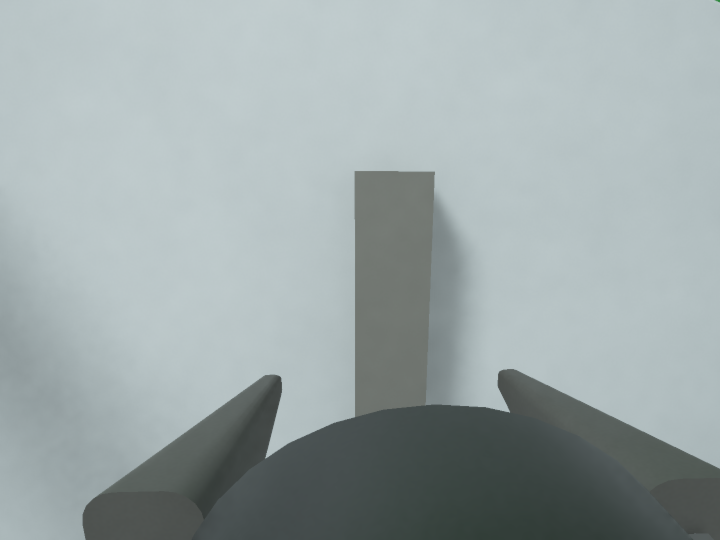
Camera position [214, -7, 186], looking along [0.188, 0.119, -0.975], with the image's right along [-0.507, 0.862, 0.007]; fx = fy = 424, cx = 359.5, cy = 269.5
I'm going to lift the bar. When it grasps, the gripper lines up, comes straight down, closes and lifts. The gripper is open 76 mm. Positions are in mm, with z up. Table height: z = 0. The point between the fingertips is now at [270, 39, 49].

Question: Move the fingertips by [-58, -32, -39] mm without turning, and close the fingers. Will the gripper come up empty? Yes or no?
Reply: No
